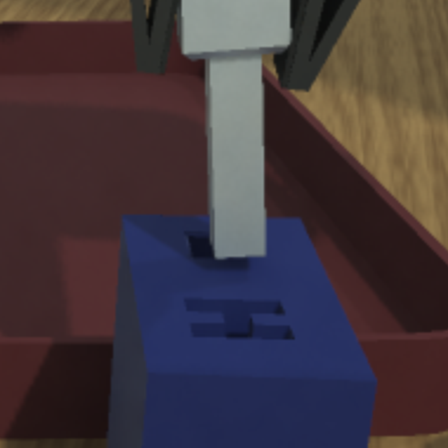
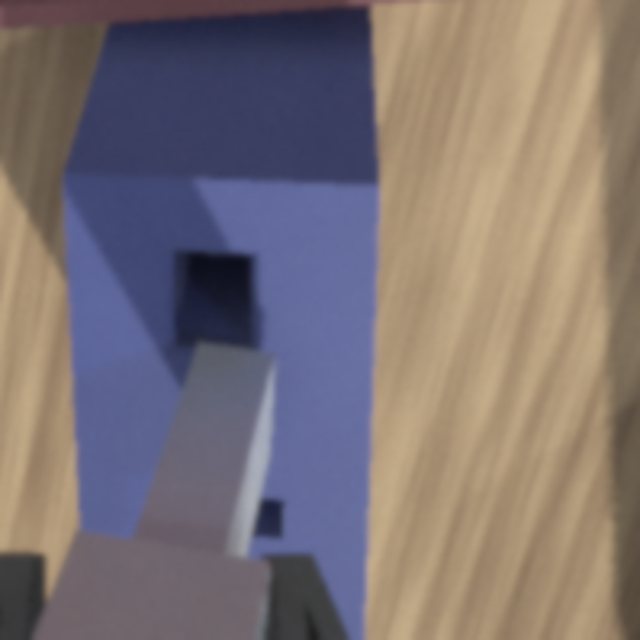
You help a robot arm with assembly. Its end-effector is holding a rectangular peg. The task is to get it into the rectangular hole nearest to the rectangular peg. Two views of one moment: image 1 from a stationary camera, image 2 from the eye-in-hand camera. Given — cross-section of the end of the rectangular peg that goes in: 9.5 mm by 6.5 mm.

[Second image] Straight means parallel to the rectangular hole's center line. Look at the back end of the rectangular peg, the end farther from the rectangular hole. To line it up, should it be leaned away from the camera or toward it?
Away
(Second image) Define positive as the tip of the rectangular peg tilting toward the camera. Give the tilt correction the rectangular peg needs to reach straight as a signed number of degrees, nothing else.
5
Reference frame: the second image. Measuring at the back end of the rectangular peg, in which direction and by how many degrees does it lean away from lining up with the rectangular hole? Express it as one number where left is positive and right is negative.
+6°
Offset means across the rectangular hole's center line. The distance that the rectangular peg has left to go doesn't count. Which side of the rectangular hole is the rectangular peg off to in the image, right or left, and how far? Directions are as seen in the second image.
Right, 2.7 mm
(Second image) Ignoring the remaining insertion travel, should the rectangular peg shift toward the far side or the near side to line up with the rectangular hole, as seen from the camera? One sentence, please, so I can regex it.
It should shift toward the near side.
